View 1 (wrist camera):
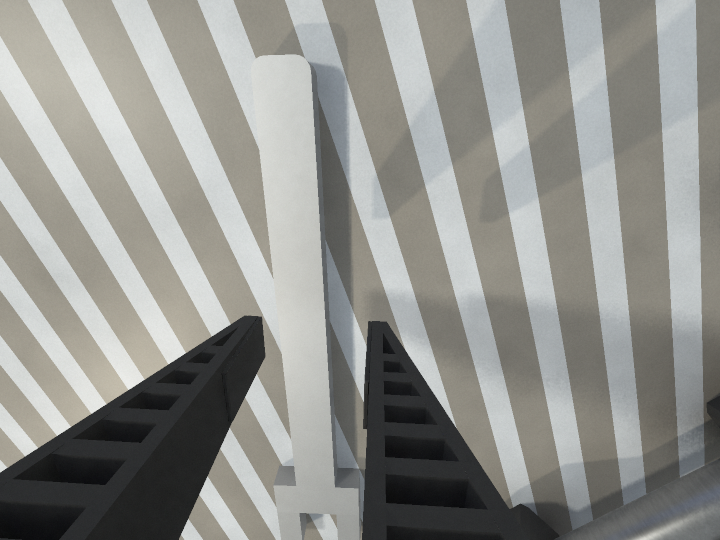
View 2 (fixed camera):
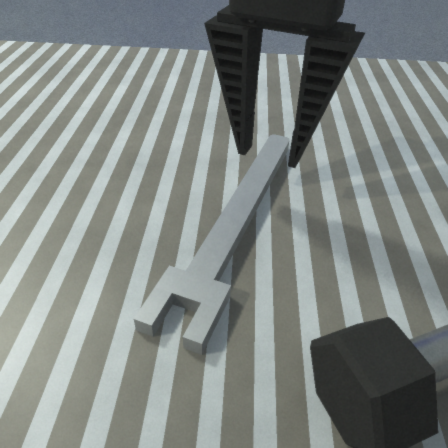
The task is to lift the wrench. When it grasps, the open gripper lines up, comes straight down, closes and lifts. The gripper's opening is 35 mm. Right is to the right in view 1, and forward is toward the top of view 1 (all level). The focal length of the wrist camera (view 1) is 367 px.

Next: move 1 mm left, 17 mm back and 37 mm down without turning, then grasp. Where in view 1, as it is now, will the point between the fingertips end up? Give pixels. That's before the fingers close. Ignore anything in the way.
(329, 327)

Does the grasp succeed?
No.

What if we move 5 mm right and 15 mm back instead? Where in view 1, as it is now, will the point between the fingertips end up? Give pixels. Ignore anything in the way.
(330, 375)

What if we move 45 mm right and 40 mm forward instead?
(463, 225)

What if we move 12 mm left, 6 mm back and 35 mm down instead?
(300, 306)

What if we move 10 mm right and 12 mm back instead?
(345, 369)

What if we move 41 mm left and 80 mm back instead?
(226, 500)

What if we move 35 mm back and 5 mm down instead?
(321, 410)
